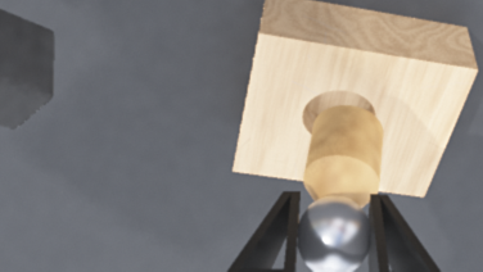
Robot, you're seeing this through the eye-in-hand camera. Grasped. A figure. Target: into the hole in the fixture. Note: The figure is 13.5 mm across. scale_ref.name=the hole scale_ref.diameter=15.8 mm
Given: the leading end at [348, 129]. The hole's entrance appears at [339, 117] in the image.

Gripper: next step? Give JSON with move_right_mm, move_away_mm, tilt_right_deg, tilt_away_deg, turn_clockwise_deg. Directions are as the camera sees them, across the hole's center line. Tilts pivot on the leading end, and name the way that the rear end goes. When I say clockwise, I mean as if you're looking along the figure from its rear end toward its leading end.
{"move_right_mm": -1.9, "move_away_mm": 8.5, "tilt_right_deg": 6, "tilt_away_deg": 0, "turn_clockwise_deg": 0}
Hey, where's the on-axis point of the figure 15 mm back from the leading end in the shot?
[339, 194]
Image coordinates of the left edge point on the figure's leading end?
[316, 126]
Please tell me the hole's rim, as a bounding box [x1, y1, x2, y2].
[302, 90, 375, 143]
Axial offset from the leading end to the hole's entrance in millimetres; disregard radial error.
11.4 mm
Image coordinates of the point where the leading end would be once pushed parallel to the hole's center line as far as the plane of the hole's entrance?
[348, 87]
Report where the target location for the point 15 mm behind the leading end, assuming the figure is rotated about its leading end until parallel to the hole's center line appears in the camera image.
[348, 194]
